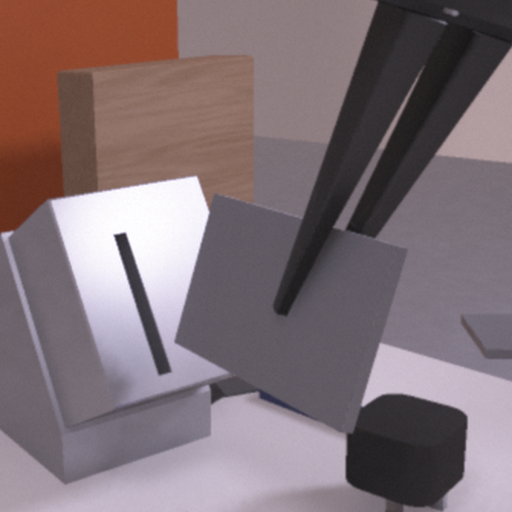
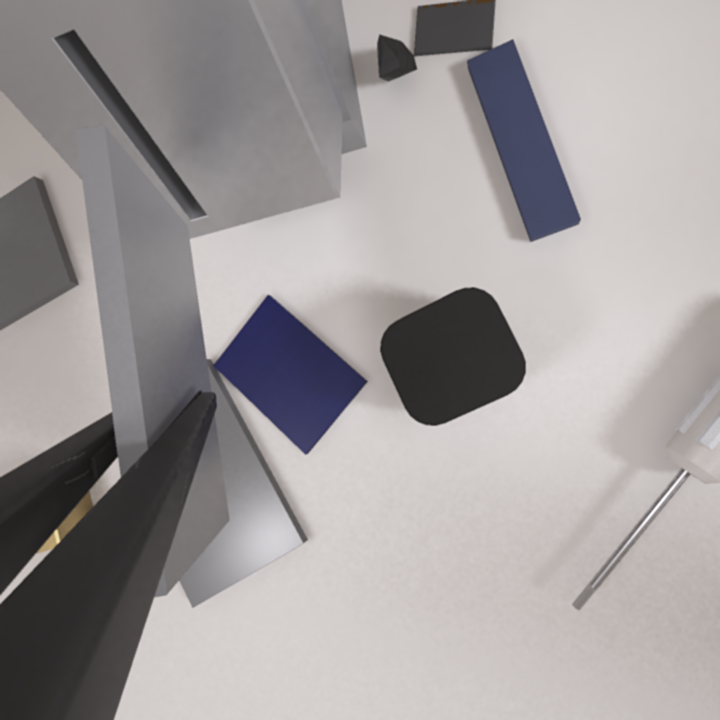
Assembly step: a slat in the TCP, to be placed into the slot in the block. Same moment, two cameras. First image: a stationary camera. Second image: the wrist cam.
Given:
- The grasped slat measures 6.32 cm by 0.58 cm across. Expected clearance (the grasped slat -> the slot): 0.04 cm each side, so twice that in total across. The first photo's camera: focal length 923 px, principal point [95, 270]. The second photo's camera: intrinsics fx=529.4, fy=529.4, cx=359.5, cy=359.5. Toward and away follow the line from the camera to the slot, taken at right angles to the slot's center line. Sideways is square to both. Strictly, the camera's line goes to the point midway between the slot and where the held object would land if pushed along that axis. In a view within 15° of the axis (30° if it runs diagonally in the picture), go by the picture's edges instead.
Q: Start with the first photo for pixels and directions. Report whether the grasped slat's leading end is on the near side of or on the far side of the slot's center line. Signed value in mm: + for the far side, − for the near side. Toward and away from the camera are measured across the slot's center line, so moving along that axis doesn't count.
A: 12.0
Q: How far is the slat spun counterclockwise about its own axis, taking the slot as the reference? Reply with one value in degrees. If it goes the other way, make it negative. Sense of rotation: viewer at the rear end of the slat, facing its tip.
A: -18.8
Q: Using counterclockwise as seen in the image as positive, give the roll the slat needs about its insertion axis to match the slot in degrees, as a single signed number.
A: 18.8
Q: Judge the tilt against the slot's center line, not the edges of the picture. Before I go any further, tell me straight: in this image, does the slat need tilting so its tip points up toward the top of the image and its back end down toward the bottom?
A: No
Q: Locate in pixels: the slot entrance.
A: [142, 302]
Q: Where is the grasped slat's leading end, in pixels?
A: [199, 269]
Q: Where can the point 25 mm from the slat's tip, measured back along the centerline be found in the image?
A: [237, 285]
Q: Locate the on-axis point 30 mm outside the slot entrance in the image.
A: [176, 282]
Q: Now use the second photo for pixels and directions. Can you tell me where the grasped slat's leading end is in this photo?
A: [144, 187]
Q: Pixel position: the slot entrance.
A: [141, 140]
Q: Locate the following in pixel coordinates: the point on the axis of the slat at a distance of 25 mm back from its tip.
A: [157, 280]
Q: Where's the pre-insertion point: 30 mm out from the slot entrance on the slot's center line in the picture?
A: [116, 204]
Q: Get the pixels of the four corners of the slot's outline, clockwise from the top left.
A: [53, 38], [73, 29], [207, 215], [190, 220]
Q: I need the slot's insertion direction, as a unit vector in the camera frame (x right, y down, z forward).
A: [-0.01, -0.82, 0.57]
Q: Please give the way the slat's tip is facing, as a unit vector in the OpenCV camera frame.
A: [-0.16, -0.99, 0.06]
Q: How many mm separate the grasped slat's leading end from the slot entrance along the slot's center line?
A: 31.3 mm
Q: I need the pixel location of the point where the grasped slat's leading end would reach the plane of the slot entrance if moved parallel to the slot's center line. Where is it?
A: [168, 120]
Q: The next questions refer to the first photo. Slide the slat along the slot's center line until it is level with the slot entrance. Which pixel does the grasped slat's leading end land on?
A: [162, 290]
